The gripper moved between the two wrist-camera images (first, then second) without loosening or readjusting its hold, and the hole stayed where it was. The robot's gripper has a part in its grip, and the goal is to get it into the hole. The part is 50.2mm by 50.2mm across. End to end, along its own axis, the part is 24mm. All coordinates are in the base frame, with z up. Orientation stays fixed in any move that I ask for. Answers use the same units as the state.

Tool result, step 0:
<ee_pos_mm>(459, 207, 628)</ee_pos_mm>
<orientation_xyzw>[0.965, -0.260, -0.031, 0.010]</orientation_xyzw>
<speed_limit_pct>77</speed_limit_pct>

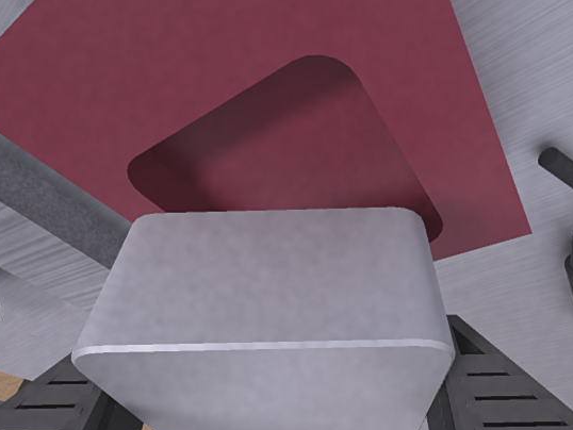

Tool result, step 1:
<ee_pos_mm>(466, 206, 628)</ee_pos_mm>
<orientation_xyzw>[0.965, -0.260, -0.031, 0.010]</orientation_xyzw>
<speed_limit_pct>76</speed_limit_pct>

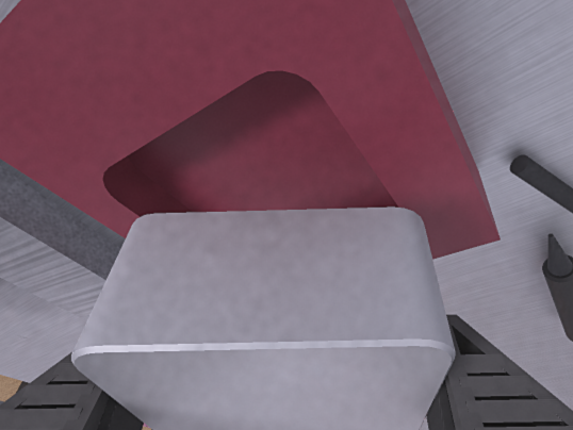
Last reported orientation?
[0.965, -0.260, -0.031, 0.010]
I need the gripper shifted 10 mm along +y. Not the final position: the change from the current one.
(0, 10, 0)
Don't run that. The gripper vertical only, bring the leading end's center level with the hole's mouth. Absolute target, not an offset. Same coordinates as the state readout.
(466, 206, 612)
